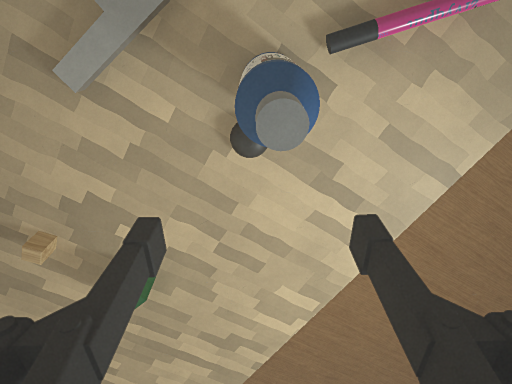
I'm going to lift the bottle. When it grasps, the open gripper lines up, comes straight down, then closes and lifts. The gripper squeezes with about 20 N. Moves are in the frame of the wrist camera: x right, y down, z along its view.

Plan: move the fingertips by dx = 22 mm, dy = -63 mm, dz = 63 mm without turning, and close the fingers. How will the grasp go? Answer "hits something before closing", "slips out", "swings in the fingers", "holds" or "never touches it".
holds
